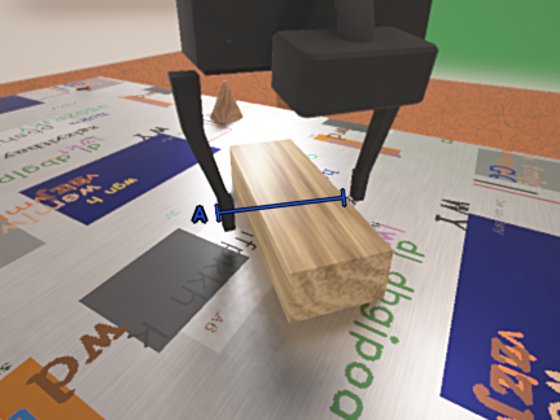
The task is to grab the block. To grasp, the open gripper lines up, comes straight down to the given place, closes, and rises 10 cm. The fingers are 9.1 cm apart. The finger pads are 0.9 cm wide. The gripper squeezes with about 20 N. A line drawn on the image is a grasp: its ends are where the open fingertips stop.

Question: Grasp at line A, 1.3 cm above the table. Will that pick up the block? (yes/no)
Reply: yes
